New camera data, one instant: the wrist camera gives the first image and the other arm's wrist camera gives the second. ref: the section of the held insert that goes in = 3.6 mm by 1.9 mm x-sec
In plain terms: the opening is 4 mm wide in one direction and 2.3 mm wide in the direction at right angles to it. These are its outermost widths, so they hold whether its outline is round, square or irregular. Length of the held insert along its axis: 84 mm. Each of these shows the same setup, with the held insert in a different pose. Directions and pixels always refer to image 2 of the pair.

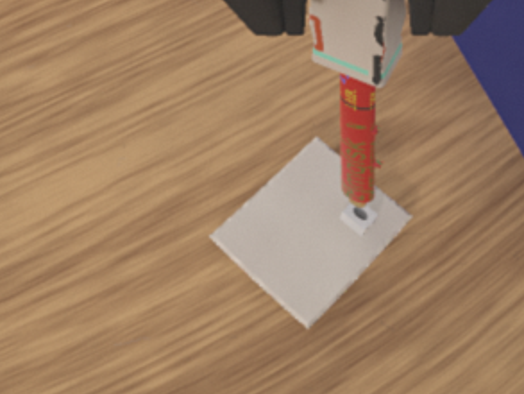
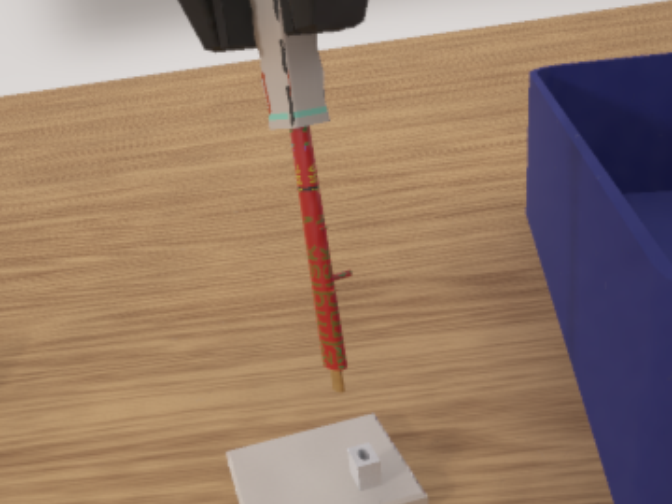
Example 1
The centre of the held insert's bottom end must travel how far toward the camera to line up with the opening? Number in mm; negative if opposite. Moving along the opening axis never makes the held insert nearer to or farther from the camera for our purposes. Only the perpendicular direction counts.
-0.7

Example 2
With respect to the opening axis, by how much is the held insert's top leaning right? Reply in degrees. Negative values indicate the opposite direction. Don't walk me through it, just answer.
-2

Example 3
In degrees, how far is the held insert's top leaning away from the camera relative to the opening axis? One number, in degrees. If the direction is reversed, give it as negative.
8

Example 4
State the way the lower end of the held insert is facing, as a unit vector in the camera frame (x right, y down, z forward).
[0.16, 0.94, 0.31]

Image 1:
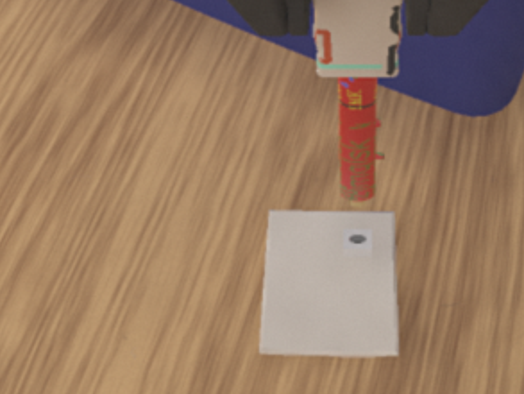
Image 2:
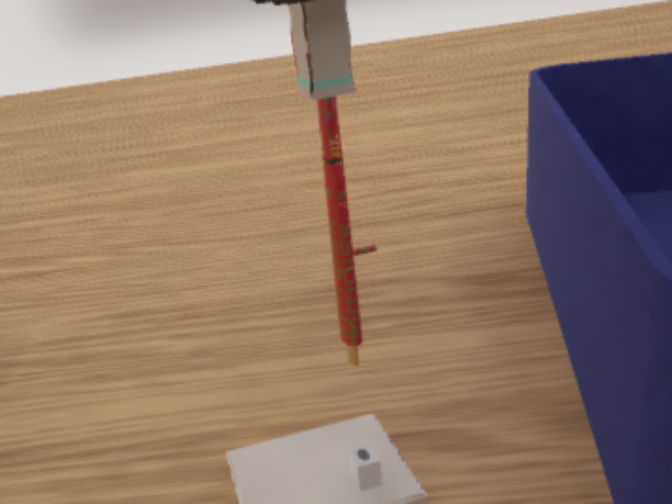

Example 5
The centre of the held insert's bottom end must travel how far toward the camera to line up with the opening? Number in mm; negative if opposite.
0.0

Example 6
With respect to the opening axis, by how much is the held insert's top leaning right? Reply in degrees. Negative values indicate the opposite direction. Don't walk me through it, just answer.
0

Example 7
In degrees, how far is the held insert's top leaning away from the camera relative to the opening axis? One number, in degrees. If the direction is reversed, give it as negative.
0

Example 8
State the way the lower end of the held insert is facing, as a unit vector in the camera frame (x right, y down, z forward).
[0.13, 0.88, 0.45]

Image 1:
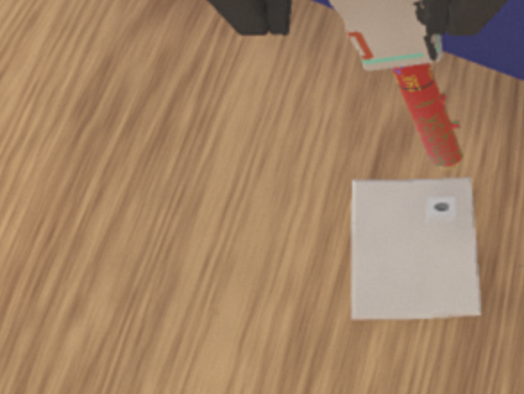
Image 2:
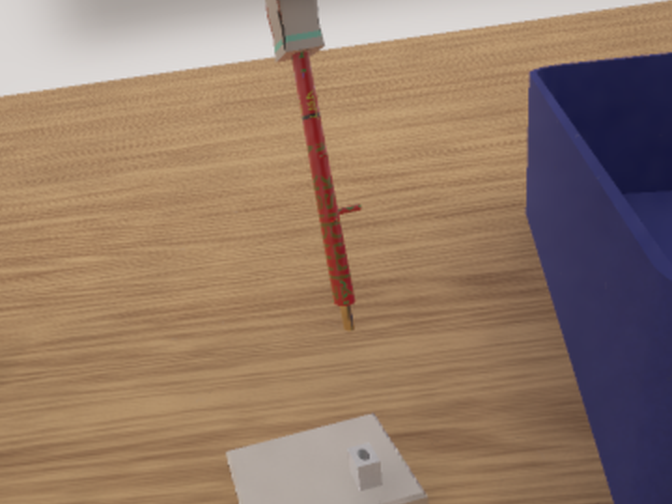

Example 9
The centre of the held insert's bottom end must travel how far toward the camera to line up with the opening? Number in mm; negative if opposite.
2.0

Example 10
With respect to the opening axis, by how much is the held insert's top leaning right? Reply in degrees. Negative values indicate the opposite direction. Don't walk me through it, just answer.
-4

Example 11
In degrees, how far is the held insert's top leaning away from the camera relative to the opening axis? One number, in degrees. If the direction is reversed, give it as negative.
14

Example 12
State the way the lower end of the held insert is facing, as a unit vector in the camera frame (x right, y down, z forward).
[0.19, 0.96, 0.21]

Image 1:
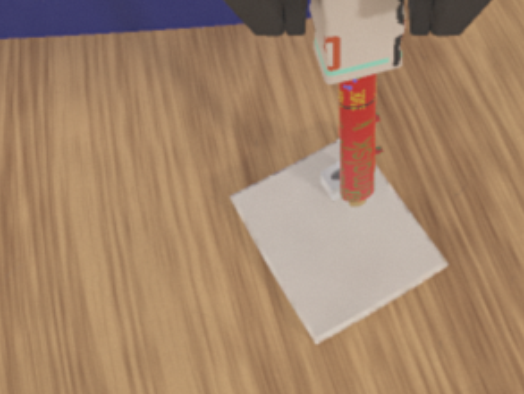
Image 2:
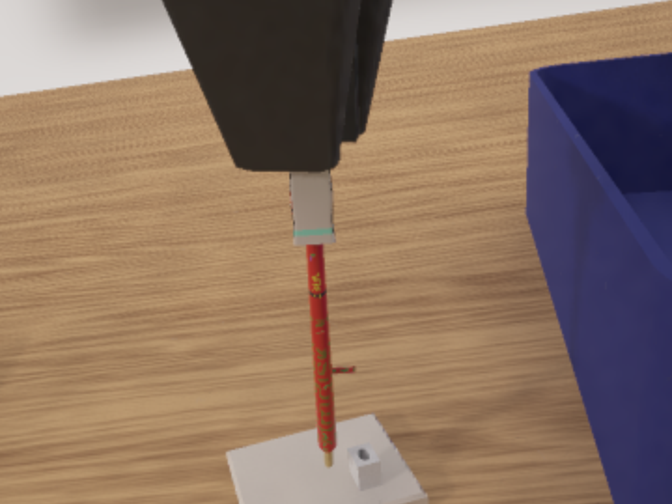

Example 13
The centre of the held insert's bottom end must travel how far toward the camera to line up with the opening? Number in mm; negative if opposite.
-1.5

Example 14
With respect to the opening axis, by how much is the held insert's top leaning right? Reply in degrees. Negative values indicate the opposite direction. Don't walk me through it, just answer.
3

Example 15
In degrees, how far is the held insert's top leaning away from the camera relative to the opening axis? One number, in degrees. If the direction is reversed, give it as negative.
-1

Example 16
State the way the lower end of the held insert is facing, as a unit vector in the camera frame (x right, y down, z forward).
[0.08, 0.88, 0.47]

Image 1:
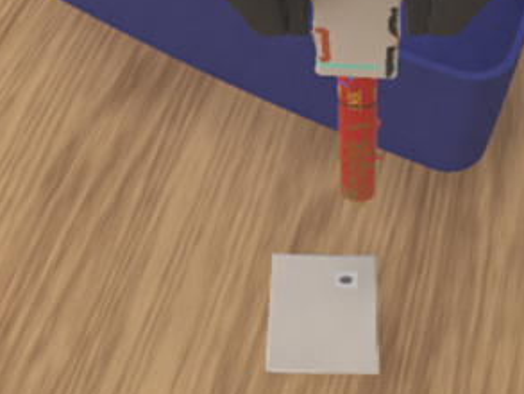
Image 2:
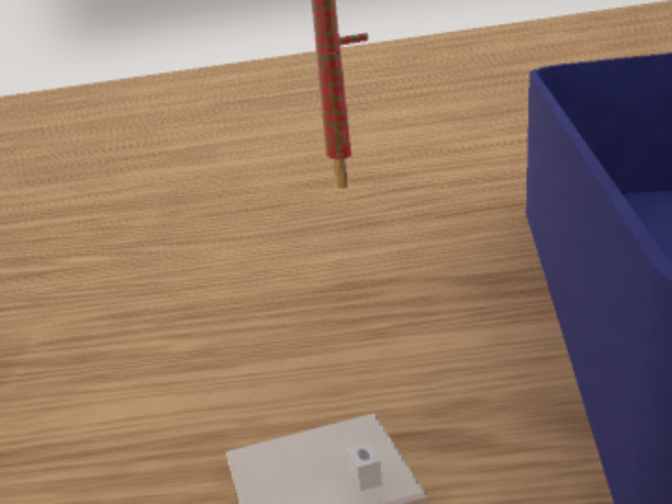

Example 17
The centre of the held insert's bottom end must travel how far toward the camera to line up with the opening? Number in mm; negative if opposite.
-3.0

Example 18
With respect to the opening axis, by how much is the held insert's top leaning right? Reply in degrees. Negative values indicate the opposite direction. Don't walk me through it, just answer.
0

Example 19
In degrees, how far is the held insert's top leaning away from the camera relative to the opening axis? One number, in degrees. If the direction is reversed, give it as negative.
0

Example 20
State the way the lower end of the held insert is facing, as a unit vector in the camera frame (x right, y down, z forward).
[0.13, 0.88, 0.45]
